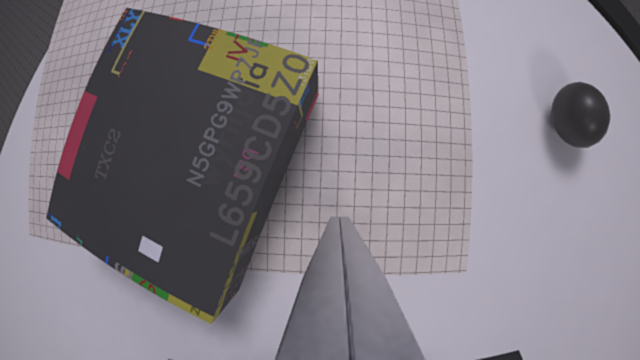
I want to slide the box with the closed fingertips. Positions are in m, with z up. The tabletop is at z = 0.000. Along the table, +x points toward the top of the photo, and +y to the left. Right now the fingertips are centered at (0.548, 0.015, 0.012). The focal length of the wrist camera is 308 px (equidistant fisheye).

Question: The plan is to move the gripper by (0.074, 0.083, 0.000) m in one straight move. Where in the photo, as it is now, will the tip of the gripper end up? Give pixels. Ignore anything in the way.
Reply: (199, 95)

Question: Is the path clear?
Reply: No

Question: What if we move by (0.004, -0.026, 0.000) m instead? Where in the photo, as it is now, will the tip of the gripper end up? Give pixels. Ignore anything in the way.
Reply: (384, 214)

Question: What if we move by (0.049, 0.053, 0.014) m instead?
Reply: (239, 129)
